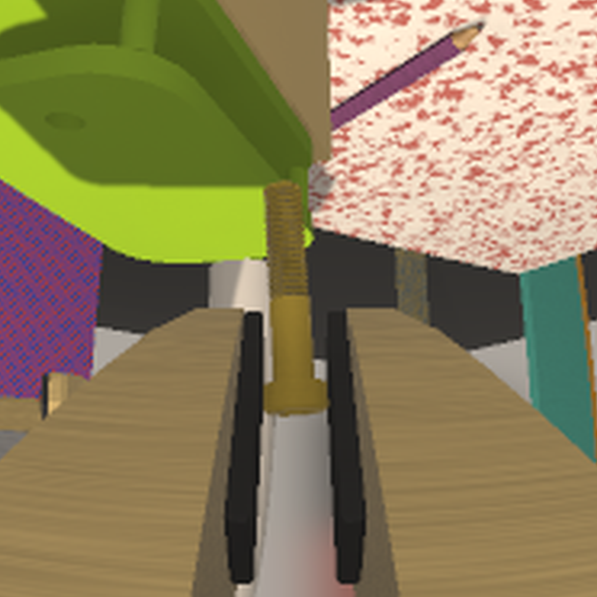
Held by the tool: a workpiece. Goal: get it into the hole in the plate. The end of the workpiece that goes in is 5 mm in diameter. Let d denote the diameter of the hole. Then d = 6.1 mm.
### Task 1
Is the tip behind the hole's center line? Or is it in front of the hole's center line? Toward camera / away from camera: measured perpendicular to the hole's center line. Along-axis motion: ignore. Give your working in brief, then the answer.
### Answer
Tip at (282, 188), hole at (65, 121)
Gap along the axis ≈ 13.3 mm
Pushed straight in, it lands at (283, 97)
Its miss has a component of 44.1 px toward the viewer
Scale that way ≈ 3.23 px/mm
Offset = 44.1 / 3.23 = 13.7 mm
Final answer: In front
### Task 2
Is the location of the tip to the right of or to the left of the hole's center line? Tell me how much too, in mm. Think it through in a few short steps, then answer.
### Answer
Tip at (282, 188), hole at (65, 121)
Gap along the axis ≈ 13.3 mm
Pushed straight in, it lands at (283, 97)
Its miss has a component of 215.6 px to the right
Scale that way ≈ 7.04 px/mm
Offset = 215.6 / 7.04 = 30.6 mm
Final answer: 30.6 mm right
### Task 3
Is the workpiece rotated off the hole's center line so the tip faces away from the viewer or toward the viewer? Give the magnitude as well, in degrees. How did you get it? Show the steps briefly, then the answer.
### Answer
If it were straight, the workpiece would be seen about 68° from end-on
It's seen about 66° from end-on
Its rear end leans 68 - 66 = 2° toward the viewer, so its tip points away from the viewer
Final answer: 2° away
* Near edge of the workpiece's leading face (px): (285, 181)
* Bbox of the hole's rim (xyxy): [45, 112, 85, 130]
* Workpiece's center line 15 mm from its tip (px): (289, 301)
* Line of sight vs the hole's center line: 65°
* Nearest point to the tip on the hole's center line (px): (53, 205)
